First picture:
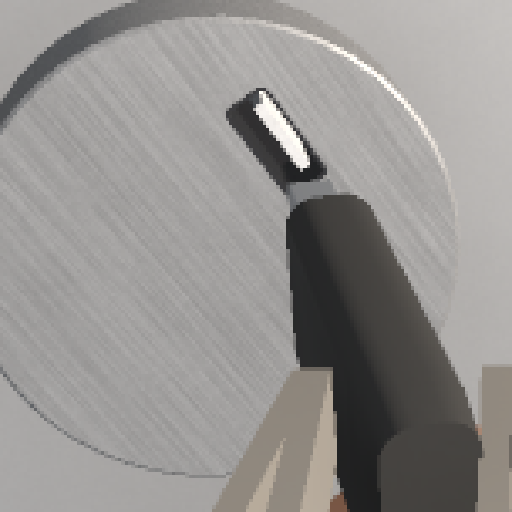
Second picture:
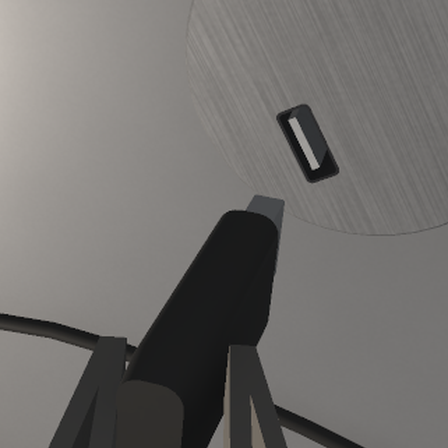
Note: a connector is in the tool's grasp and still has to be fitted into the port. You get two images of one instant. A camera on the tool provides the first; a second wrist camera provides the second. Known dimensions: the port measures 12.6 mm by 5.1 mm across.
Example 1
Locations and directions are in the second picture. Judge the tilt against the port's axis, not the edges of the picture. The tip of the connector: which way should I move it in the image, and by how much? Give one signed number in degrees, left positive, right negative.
3°

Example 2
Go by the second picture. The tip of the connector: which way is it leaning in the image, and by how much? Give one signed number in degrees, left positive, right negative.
-3°

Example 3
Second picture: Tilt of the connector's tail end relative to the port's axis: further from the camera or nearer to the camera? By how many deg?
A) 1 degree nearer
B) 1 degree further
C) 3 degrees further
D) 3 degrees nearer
D

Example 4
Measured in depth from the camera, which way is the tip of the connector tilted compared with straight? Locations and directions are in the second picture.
Away from the camera

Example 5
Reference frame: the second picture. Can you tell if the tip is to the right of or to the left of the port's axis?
Left

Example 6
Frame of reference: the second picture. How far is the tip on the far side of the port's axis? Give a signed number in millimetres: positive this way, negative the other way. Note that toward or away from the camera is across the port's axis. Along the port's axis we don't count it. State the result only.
-0.6

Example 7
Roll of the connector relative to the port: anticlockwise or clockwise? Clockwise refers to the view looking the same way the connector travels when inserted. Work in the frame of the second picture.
Clockwise
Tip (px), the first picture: (313, 235)
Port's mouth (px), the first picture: (276, 143)
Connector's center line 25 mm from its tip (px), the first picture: (359, 345)
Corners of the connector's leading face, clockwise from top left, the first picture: (286, 182), (331, 177), (338, 285), (295, 290)
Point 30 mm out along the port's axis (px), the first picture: (307, 224)
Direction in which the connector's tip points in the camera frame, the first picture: [-0.28, -0.45, 0.85]
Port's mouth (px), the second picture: (308, 144)
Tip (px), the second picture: (265, 234)
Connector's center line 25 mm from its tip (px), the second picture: (218, 318)
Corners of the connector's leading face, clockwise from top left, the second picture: (254, 193), (285, 199), (276, 273), (246, 267)
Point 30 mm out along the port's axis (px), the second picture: (269, 235)
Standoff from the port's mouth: 31.2 mm
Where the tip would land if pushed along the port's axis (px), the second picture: (306, 139)
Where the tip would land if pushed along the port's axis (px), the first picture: (281, 148)
